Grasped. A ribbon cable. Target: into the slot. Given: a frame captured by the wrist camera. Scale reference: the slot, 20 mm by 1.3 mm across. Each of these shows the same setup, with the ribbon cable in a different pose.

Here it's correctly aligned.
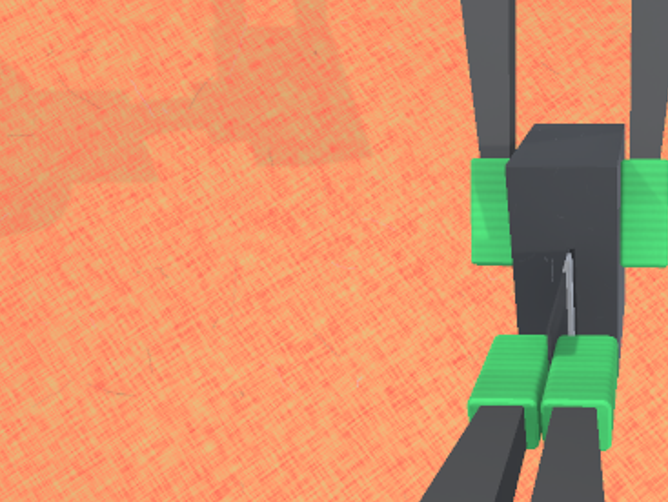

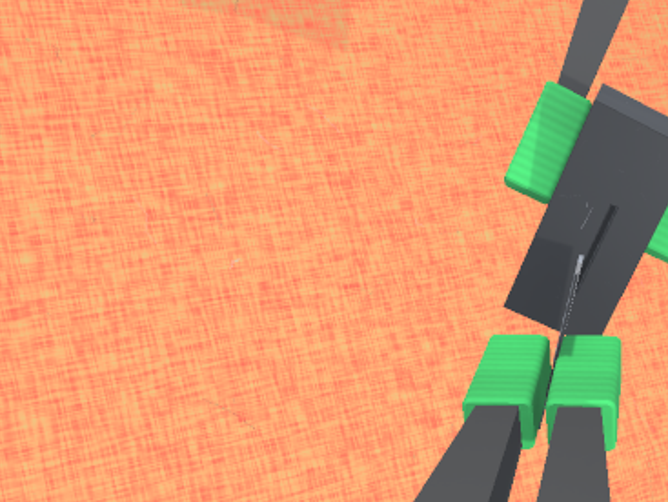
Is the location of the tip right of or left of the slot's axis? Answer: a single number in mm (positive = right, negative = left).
-2.6
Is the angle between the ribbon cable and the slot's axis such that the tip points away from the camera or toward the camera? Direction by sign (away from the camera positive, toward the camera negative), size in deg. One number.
-4.3
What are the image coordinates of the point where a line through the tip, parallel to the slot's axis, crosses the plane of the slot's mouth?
(571, 293)

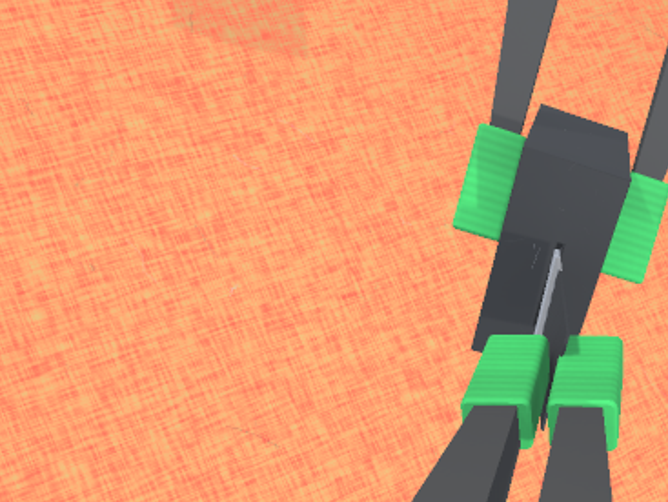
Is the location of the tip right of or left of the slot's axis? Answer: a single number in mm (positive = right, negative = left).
0.0
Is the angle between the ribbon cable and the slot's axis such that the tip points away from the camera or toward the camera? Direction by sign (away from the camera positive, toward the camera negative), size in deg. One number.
-0.6
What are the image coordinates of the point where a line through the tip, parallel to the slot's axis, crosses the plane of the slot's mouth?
(547, 286)
